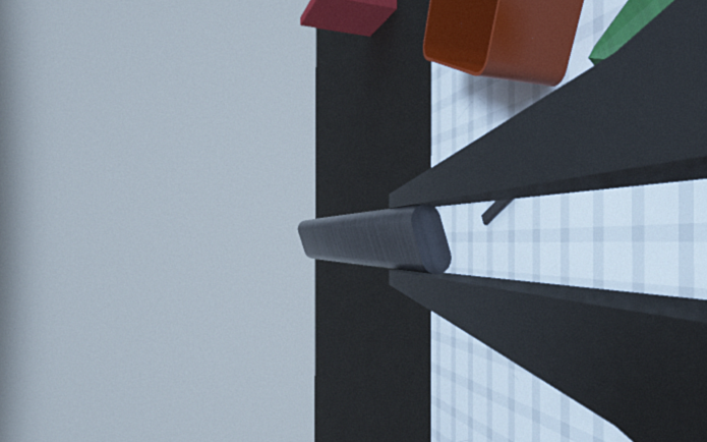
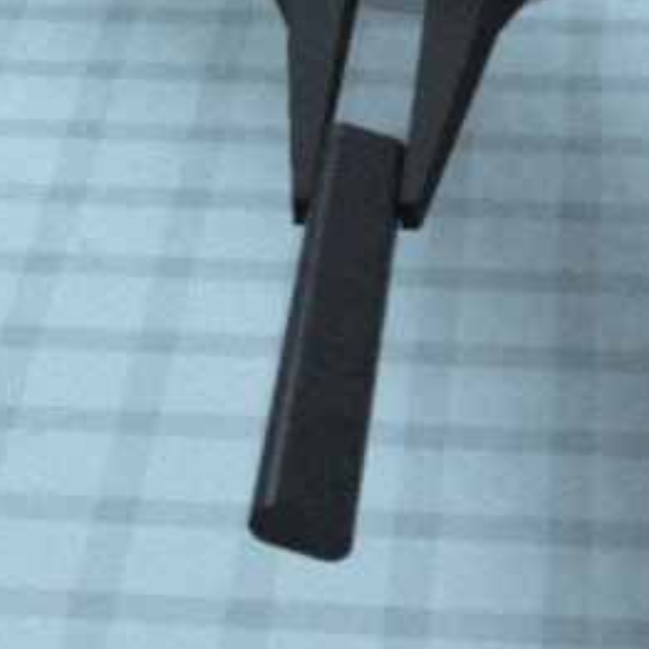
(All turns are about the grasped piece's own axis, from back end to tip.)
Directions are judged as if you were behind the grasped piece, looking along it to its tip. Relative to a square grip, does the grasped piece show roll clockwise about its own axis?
No
